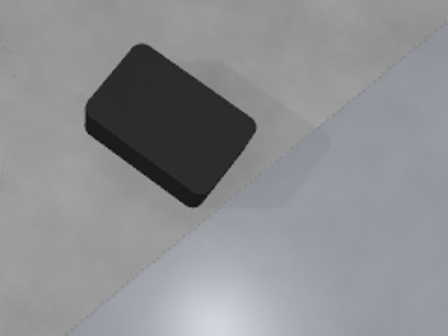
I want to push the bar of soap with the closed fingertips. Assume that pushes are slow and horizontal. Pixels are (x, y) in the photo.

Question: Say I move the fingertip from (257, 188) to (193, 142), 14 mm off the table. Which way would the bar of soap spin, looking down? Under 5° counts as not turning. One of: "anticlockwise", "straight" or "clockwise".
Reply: straight
